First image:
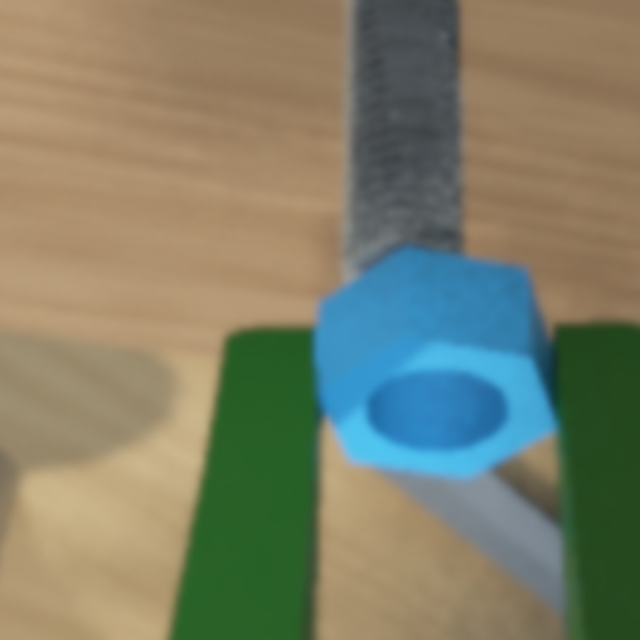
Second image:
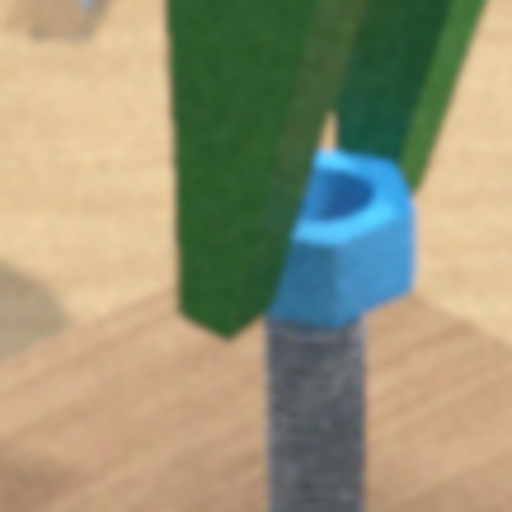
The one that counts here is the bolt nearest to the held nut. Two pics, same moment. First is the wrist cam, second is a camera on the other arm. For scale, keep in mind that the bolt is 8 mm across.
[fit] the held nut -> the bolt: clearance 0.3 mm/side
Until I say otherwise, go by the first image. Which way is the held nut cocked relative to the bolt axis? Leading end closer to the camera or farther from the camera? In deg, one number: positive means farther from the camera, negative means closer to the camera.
0
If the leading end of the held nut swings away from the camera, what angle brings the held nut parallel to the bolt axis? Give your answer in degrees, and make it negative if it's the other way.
0
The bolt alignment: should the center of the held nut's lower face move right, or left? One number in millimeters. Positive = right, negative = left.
-2.0
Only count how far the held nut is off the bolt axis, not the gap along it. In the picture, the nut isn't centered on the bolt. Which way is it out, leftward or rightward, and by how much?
Rightward, 2.0 mm
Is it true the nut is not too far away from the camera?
Yes
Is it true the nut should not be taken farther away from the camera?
No
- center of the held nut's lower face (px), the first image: (436, 318)
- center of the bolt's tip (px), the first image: (403, 280)
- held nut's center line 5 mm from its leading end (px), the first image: (437, 386)
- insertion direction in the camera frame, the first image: [0.00, -0.81, 0.58]
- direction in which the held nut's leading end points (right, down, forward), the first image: [0.00, -0.81, 0.58]
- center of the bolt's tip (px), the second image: (314, 311)
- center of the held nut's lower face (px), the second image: (316, 278)
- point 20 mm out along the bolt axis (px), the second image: (313, 61)
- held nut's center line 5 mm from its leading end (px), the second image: (315, 217)
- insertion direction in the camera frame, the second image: [0.06, 0.79, 0.61]
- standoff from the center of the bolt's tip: 4.2 mm
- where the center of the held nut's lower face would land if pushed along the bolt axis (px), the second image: (316, 328)
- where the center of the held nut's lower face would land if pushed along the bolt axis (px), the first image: (435, 265)
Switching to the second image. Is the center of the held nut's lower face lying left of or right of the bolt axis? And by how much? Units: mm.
right, 0.1 mm
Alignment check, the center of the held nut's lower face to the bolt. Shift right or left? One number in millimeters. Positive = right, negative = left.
-0.1
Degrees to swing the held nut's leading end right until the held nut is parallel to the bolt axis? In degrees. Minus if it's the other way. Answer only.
0
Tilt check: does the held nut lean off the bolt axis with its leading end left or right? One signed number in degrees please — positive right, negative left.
0
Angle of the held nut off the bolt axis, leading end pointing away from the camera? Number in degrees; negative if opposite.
0
